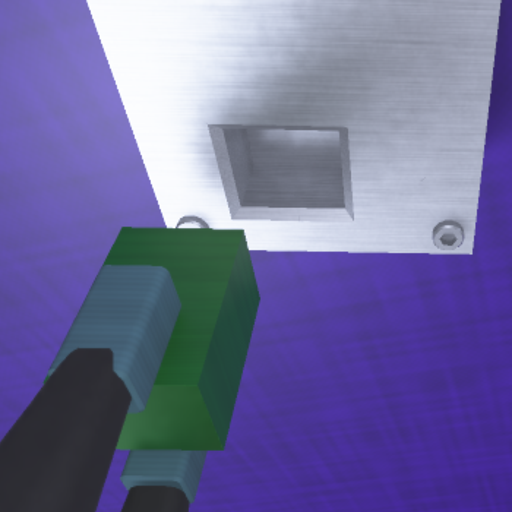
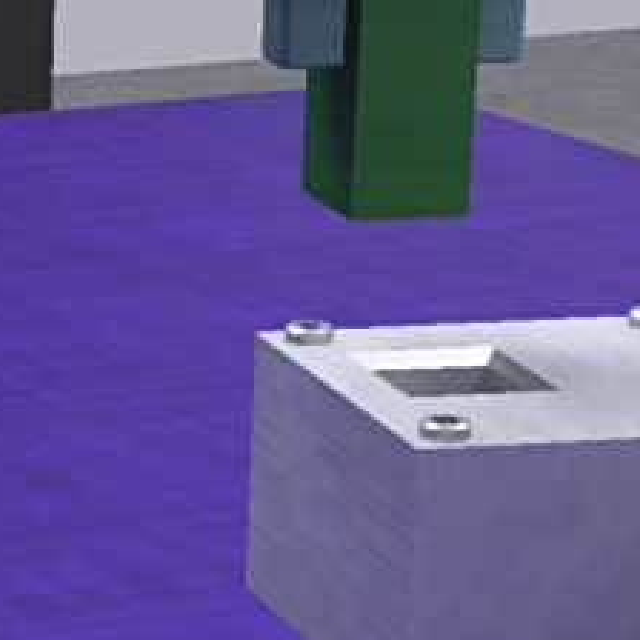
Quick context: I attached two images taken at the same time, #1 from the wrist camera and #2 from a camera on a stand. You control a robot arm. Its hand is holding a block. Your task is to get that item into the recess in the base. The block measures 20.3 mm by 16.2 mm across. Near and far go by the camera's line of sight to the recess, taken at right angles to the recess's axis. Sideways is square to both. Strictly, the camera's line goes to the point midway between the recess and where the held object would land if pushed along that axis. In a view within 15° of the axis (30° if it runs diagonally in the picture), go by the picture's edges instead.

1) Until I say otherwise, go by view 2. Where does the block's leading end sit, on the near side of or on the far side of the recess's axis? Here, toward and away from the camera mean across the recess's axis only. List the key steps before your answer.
View 2: tip at [383, 204], recess at [452, 371]
View 1: tip at [195, 264], recess at [285, 176]
Let g be the gap along the axis, d the offset away from view 2's camera, and s the offset to the right in view 2
s ≈ -10.2 mm
In view 2 it looks 21.5 mm out along the axis: 0.97 g + 0.23 d = 21.5
In view 1 it looks -11.4 mm across the axis (right is positive): -1.0 d + 0.02 s = -11.4
Solving: g = 19.5 mm, d = 11.2 mm
Answer: far side
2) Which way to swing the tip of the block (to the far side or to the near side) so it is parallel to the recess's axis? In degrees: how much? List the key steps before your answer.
If it were straight, the block would be seen about 79° from end-on
It's seen about 79° from end-on
Its rear end leans 79 - 79 = 0°
Answer: 0 deg
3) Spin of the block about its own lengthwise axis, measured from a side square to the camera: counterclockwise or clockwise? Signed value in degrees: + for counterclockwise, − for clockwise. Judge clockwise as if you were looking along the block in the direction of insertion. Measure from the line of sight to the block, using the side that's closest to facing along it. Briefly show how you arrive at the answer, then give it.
Across its tip, its midline runs from [325, 206] to [441, 201]
Square to the camera, that would run from [322, 201] to [445, 206]
So it's rolled about 20° counterclockwise
Answer: 20
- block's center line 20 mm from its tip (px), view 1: [164, 349]
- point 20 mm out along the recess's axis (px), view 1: [269, 243]
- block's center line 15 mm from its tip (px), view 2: [389, 89]
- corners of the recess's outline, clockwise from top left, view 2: [363, 356], [485, 350], [543, 388], [418, 394]
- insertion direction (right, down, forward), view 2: [-0.01, 0.93, 0.36]
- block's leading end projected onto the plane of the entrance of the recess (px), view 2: [376, 349]
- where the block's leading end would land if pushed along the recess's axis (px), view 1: [218, 199]
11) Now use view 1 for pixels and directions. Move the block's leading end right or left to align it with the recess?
right
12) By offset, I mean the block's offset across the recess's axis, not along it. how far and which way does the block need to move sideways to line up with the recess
10.6 mm right
